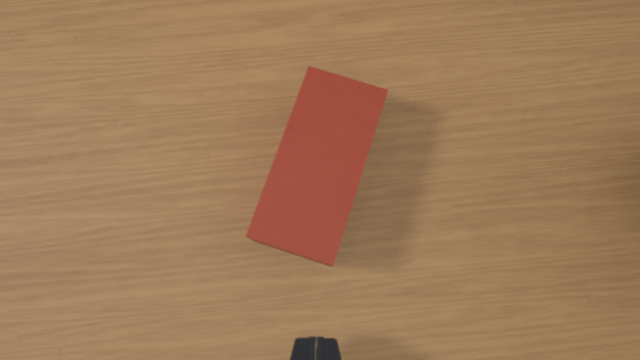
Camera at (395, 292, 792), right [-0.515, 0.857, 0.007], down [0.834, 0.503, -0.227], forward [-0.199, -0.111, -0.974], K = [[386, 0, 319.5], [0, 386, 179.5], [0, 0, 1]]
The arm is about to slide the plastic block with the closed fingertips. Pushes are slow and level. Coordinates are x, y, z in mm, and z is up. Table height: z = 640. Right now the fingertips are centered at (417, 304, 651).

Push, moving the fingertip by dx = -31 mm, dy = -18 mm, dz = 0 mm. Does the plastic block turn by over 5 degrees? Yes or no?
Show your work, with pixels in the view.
The push goes from (315, 346) to (318, 240).
In the view, it goes mostly up.
The center of mass is at (319, 166).
The push's line passes through the center of mass.
Pushing up, through the center of mass, slides it with almost no turn.
Answer: No
